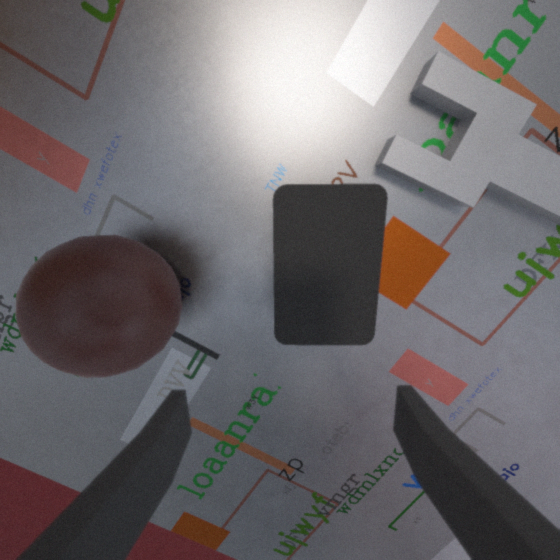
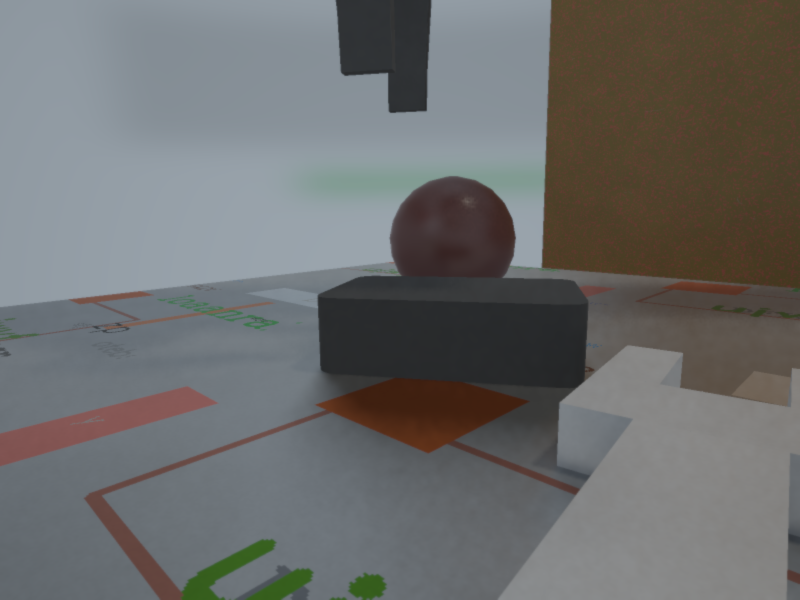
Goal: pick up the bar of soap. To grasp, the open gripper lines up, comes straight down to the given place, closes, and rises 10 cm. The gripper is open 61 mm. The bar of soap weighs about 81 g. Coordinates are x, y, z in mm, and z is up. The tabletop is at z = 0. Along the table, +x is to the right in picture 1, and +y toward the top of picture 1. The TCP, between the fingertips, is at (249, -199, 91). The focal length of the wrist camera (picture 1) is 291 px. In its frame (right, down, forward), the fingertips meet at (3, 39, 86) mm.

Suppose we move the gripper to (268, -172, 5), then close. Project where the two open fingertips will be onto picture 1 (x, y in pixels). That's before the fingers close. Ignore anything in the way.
(267, 261) and (378, 258)

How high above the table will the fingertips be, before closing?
5 mm

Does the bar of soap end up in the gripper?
Yes

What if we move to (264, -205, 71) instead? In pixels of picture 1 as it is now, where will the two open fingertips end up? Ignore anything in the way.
(246, 387) and (412, 384)

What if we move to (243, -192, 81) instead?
(176, 373) and (364, 369)

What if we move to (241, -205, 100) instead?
(148, 454) and (373, 450)
